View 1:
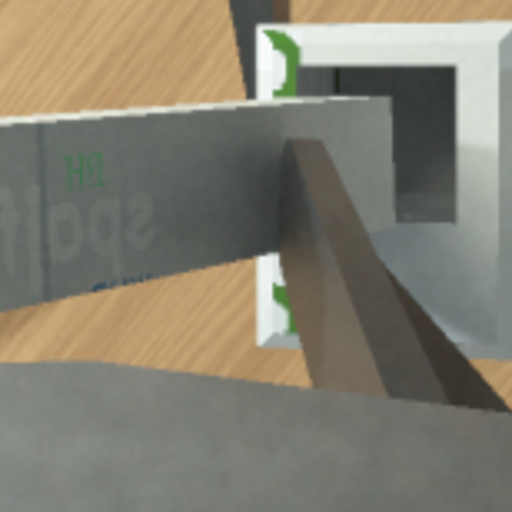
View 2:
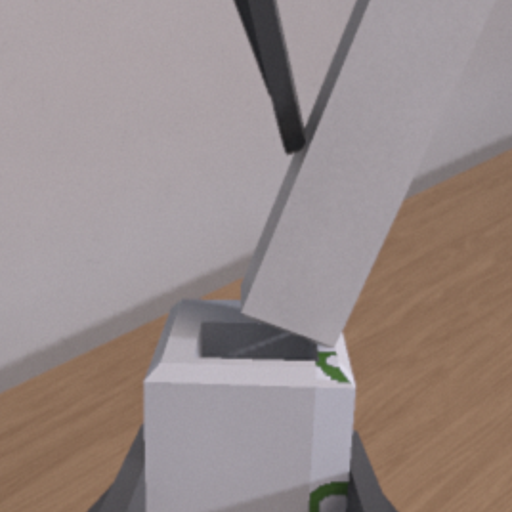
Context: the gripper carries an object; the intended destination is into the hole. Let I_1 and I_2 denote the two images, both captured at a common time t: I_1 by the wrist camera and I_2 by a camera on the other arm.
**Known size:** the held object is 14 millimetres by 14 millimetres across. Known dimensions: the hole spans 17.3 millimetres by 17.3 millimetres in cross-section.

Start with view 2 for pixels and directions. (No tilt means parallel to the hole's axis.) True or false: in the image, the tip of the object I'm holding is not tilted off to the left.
False
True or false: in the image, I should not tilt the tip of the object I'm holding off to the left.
True
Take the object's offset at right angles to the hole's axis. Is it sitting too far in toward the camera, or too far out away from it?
Too far out away from it
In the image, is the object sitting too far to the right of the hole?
Yes
